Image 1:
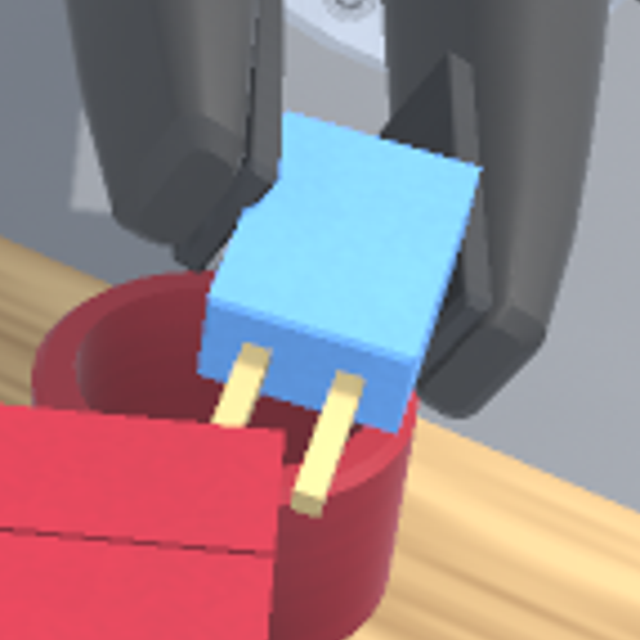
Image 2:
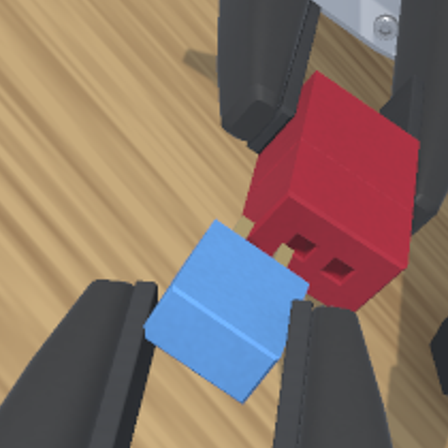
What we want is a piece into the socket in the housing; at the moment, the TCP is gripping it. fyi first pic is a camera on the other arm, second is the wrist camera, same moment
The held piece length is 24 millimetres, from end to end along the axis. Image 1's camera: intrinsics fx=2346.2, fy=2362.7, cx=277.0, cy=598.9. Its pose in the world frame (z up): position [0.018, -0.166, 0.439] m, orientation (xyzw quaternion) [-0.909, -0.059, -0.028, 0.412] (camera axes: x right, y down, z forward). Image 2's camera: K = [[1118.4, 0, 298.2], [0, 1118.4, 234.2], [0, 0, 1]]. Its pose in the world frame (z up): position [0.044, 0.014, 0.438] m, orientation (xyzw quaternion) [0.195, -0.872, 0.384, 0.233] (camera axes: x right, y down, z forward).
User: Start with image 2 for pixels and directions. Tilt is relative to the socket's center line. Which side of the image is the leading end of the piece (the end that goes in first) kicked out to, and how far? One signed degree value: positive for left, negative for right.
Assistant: -5.6°

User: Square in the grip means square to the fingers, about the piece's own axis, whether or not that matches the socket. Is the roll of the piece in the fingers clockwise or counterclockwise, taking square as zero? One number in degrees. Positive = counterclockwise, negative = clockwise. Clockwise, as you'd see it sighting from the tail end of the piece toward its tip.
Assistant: -27.7

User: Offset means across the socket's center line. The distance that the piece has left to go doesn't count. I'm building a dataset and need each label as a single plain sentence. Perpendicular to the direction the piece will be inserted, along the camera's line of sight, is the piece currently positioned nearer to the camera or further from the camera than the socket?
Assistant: It is positioned nearer to the camera.

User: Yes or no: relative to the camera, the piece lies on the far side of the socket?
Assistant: No

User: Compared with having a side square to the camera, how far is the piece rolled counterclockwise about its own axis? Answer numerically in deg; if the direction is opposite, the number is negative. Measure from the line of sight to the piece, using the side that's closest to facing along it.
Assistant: -7.9

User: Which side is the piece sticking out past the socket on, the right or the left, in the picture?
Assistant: left

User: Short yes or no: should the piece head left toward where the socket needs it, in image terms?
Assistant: No

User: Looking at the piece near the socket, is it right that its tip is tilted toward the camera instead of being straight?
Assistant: No

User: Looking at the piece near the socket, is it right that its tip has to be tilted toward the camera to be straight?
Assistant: Yes

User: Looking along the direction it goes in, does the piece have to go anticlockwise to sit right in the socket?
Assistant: No

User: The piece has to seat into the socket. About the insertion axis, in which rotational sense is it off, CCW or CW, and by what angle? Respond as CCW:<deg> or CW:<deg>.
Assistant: CCW:4.6
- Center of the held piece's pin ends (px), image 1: (257, 489)
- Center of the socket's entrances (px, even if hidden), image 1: (117, 498)
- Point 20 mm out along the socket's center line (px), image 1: (154, 272)
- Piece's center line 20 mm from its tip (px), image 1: (359, 220)
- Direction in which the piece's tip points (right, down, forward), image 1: [-0.27, 0.76, -0.59]
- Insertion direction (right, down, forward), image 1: [-0.05, 0.66, -0.75]
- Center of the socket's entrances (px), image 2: (319, 259)
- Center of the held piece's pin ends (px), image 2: (264, 238)
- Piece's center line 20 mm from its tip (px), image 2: (218, 327)
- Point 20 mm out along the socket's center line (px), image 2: (293, 399)
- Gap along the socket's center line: 1.8 mm
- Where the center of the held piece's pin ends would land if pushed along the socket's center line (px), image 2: (267, 227)
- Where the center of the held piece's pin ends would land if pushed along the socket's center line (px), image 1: (255, 511)
